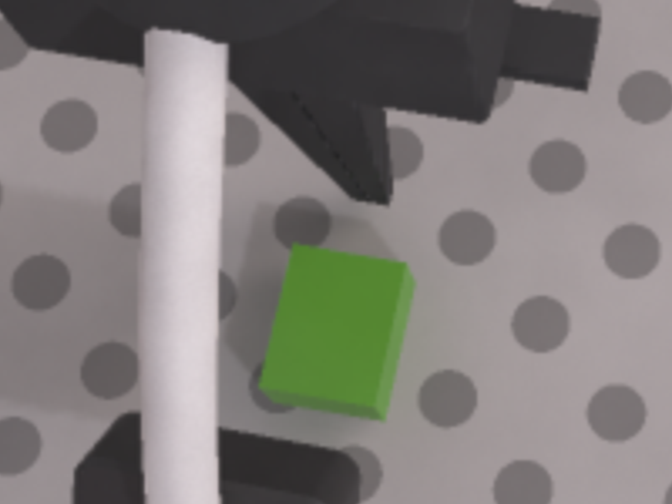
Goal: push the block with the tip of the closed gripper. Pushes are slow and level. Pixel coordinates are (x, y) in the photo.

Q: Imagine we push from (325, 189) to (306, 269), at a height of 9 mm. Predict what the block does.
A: It slides, and turns counterclockwise by about 5° (seen from above).
